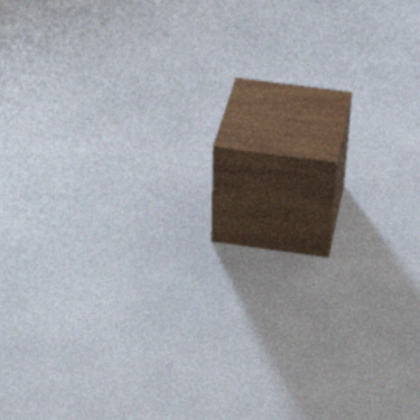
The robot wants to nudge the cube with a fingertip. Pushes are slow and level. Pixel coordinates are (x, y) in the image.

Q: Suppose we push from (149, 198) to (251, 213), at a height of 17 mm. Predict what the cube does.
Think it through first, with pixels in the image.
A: In the image, it goes mostly right.
The center of mass is at (281, 166). Projected to the push's height, it's at (280, 182).
The push's line passes below the center of mass.
Pushing right, below the center of mass, turns it counterclockwise.
Answer: It slides, and turns counterclockwise by about 20° (seen from above).
